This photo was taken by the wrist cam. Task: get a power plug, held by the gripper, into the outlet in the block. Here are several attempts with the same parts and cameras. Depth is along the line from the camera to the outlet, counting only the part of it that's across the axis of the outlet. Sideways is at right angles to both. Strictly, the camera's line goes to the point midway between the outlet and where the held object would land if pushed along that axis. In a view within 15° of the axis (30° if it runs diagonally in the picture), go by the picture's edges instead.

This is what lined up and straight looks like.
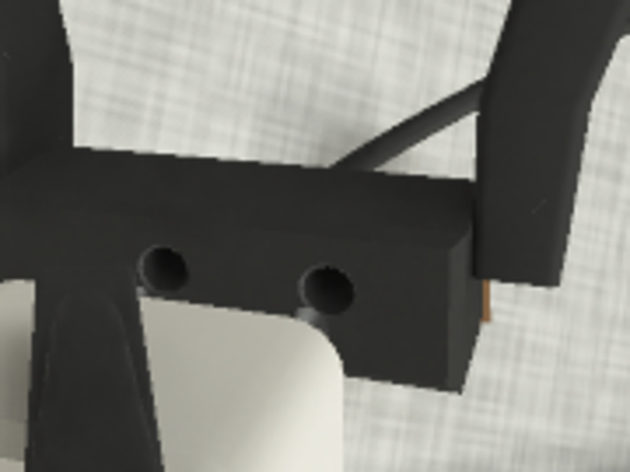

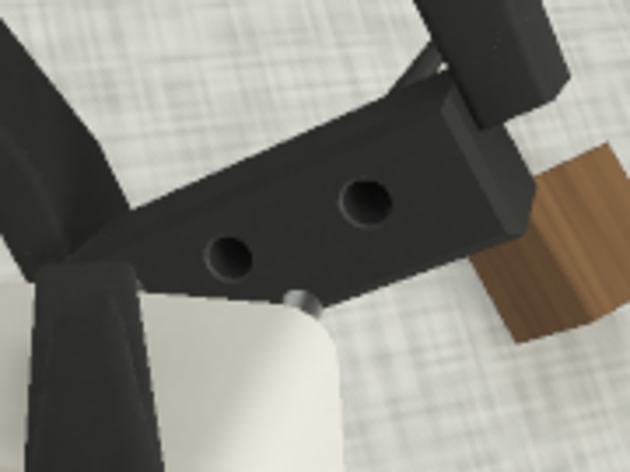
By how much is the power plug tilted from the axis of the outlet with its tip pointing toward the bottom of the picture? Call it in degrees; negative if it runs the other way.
-2
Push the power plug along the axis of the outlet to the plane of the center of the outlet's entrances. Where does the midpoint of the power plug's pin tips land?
x=268, y=230

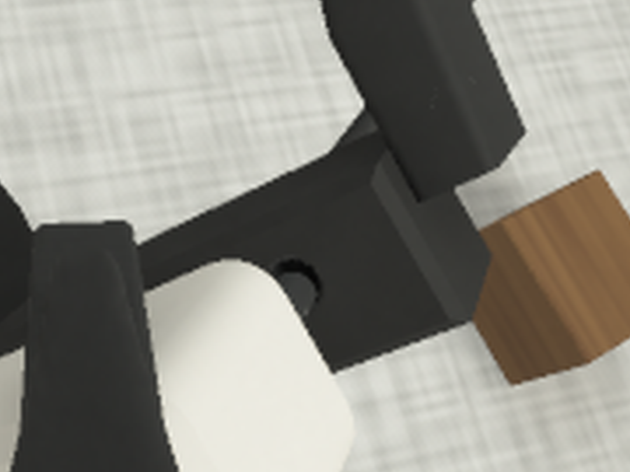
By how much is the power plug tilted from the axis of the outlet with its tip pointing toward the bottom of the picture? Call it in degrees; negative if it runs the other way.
0
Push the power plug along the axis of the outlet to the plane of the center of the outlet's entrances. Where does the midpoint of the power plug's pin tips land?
x=221, y=320

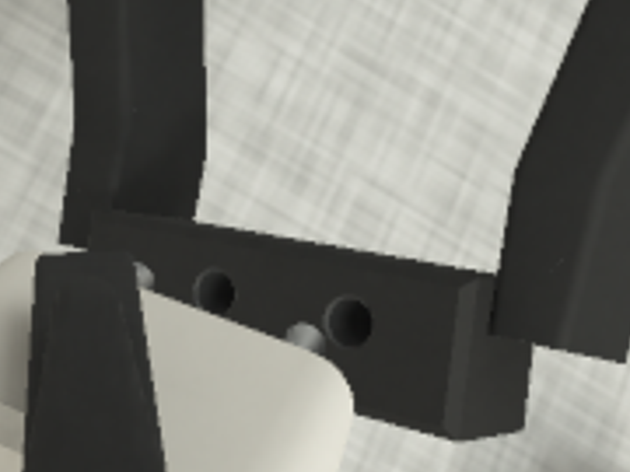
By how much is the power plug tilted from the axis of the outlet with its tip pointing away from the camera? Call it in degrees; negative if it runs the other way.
+14
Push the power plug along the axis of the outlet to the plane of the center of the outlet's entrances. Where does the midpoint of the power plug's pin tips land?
x=322, y=310

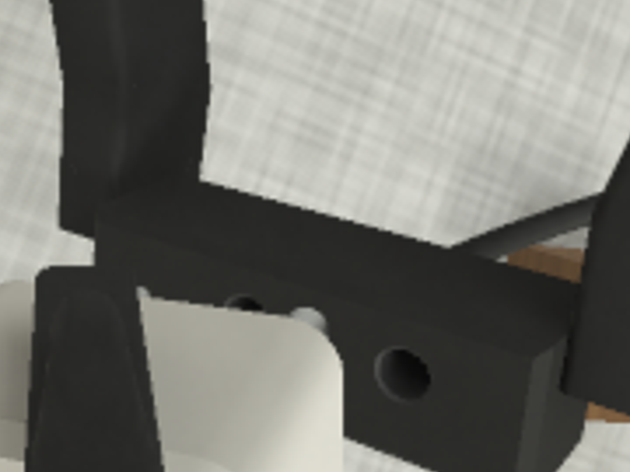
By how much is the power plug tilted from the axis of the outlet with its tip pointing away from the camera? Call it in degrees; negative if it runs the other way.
+8
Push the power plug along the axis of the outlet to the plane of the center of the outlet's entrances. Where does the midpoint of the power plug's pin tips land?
x=269, y=282

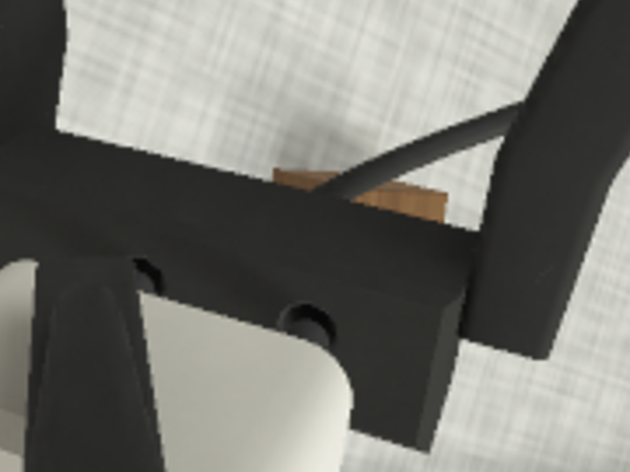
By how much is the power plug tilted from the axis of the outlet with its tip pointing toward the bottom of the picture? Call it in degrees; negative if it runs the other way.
0
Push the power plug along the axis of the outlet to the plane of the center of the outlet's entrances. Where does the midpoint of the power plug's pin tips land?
x=224, y=307

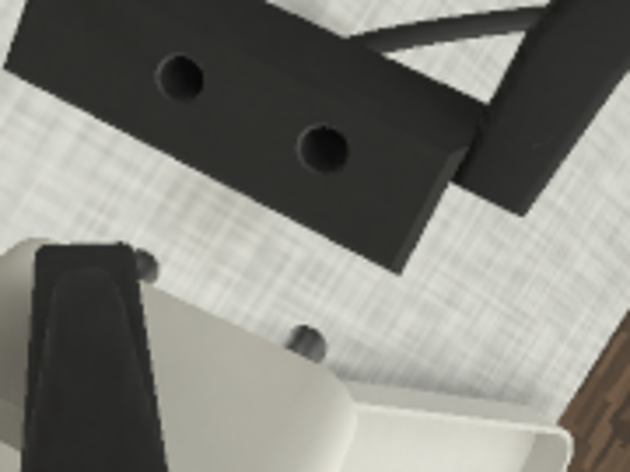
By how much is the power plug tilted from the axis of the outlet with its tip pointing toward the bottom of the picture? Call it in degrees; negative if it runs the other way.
-1
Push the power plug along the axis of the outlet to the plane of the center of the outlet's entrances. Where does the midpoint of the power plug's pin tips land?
x=275, y=236

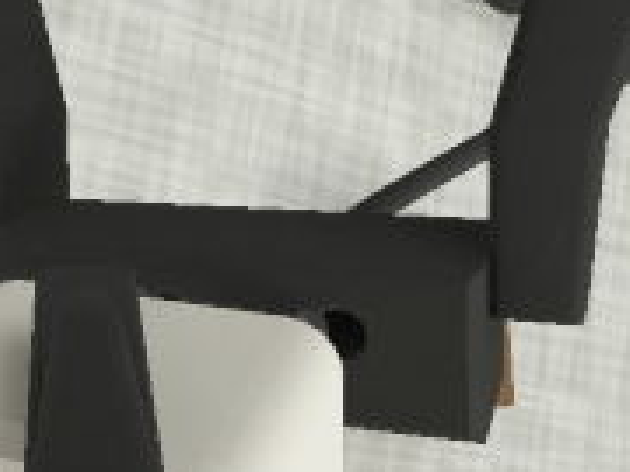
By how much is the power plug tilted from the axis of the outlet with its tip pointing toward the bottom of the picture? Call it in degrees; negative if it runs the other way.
-4
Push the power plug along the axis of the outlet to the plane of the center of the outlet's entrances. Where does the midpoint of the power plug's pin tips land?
x=223, y=308
